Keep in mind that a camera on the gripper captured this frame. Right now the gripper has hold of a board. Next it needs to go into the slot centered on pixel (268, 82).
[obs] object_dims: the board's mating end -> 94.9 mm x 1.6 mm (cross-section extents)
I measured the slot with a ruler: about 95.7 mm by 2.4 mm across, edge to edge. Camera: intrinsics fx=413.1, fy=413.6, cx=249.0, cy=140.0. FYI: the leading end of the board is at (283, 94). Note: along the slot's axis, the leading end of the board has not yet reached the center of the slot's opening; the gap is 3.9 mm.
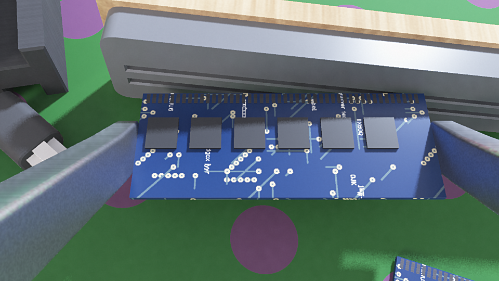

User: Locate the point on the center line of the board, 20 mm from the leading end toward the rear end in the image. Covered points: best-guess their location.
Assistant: (285, 147)

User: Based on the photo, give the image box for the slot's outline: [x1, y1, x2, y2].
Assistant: [131, 66, 399, 97]

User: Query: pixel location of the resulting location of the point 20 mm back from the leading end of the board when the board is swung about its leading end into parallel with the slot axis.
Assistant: (282, 147)

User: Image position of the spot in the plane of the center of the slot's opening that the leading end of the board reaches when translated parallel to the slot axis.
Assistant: (283, 84)

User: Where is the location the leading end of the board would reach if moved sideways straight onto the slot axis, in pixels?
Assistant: (268, 92)

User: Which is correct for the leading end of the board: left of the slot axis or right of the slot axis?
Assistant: right

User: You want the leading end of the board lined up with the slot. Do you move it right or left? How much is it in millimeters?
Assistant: 5.1 mm left

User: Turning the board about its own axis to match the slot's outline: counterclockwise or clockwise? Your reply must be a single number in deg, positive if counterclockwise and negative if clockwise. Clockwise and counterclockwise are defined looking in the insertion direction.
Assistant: -6

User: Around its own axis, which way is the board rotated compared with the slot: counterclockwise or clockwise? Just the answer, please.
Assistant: counterclockwise

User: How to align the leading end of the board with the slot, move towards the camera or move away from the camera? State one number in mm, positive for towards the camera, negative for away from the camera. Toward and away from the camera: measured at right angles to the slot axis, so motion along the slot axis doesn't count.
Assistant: 1.0

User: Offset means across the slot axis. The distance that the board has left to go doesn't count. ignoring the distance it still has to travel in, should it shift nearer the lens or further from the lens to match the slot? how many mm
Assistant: nearer the lens, 1.0 mm

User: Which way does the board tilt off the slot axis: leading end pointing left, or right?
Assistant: left

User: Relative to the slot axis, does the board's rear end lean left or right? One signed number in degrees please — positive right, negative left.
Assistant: 3

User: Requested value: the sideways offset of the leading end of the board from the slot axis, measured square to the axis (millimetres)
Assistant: 5.2
